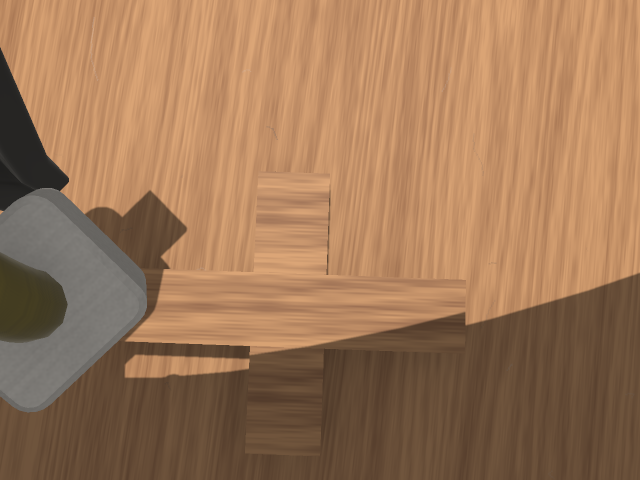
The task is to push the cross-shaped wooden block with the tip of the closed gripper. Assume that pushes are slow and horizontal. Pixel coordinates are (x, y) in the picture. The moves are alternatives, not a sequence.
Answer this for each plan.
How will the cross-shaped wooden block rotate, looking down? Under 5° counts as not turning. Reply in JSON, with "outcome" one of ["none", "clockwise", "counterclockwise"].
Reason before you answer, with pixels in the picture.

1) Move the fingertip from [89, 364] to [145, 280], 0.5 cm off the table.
Center of mass: [289, 310]
Looking along the push, its line passes 5.6 cm left of the center of mass.
Pushing on the left turns it clockwise.
Answer: {"outcome": "clockwise"}

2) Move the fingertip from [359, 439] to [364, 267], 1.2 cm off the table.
Center of mass: [289, 310]
Looking along the push, its line passes 2.9 cm right of the center of mass.
Pushing on the right turns it counterclockwise.
Answer: {"outcome": "counterclockwise"}

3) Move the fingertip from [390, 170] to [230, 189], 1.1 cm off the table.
Center of mass: [289, 310]
Looking along the push, its line passes 5.1 cm right of the center of mass.
Pushing on the right turns it counterclockwise.
Answer: {"outcome": "counterclockwise"}

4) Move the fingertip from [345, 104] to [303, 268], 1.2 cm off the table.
Center of mass: [289, 310]
Looking along the push, its line passes 0.1 cm left of the center of mass.
That leaves almost no lever to turn it.
Answer: {"outcome": "none"}

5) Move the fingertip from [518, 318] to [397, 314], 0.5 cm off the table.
Center of mass: [289, 310]
The line of the push goes through the center of mass.
That leaves almost no lever to turn it.
Answer: {"outcome": "none"}

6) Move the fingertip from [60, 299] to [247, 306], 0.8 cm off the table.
Center of mass: [289, 310]
Looking along the push, its line passes 0.1 cm left of the center of mass.
That leaves almost no lever to turn it.
Answer: {"outcome": "none"}
